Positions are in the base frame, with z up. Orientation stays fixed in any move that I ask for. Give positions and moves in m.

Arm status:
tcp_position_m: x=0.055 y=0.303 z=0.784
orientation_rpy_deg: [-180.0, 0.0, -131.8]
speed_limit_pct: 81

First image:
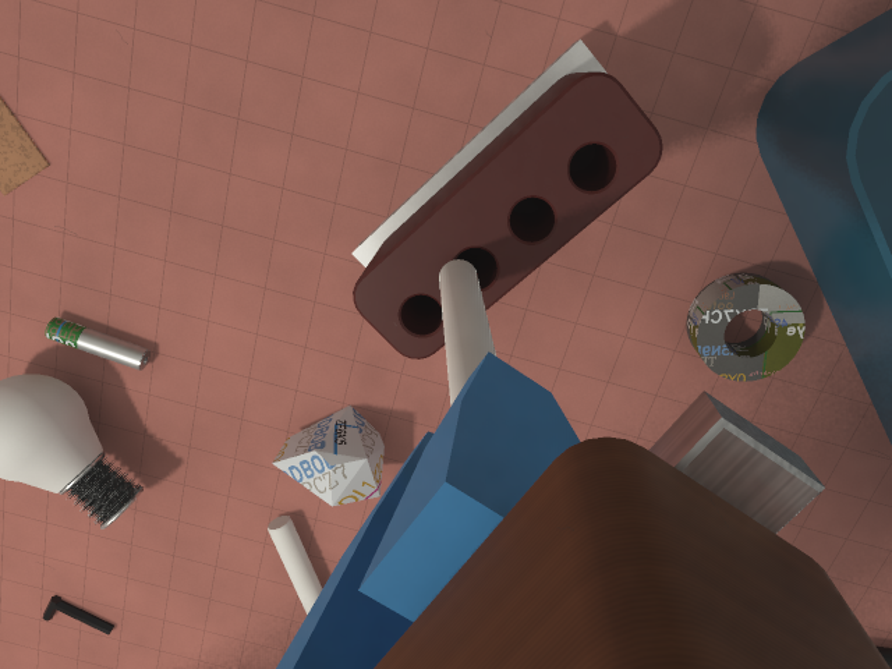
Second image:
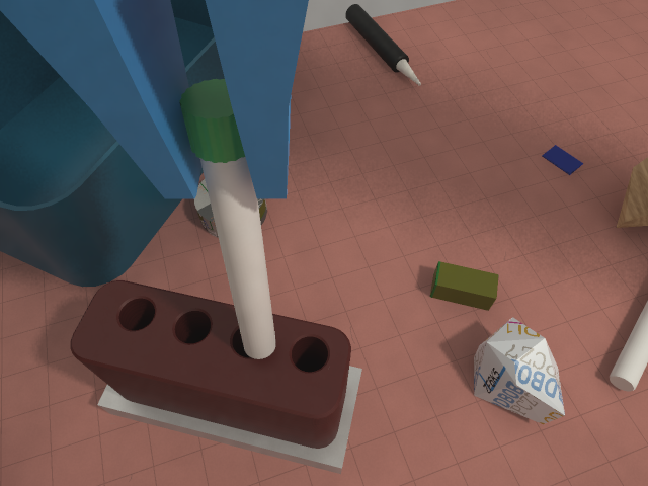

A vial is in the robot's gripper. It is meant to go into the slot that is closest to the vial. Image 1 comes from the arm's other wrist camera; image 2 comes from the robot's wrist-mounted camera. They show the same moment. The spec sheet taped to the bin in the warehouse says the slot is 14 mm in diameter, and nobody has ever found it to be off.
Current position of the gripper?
x=0.055 y=0.303 z=0.784
